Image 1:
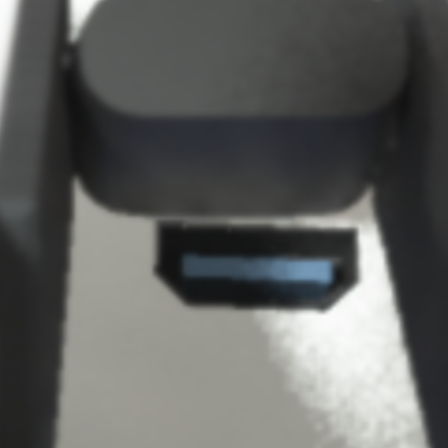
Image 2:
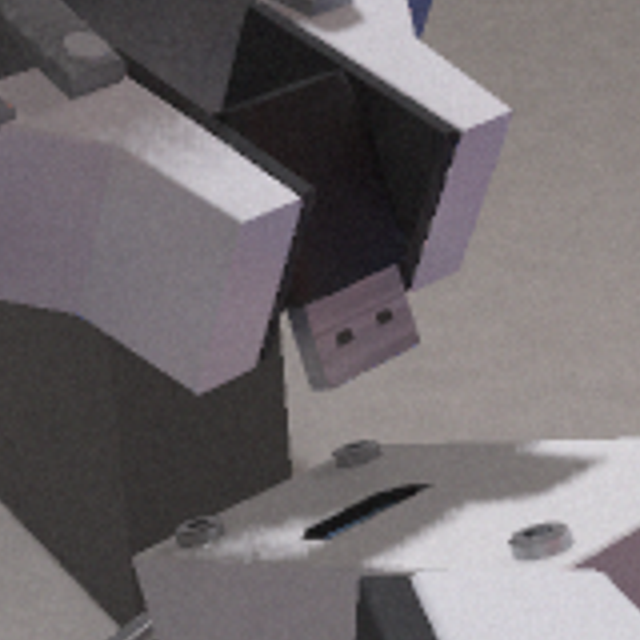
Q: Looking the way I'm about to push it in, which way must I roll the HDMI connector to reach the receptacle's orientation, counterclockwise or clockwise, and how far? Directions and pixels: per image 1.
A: Clockwise, 2°.

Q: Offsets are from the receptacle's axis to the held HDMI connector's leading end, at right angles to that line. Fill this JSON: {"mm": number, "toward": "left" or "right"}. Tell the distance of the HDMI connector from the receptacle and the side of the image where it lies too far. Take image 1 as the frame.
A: {"mm": 3.4, "toward": "left"}

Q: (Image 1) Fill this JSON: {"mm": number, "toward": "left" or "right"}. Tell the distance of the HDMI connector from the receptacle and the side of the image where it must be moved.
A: {"mm": 3.4, "toward": "right"}

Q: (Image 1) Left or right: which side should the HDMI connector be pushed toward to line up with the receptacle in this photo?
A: right

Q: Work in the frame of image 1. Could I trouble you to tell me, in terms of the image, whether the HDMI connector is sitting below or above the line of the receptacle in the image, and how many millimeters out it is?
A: Above, 2.4 mm

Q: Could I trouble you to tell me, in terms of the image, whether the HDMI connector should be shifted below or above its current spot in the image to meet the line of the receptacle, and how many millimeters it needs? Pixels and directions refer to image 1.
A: Below, 2.4 mm

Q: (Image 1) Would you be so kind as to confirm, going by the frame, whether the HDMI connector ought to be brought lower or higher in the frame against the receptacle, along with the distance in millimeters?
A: Lower, 2.4 mm
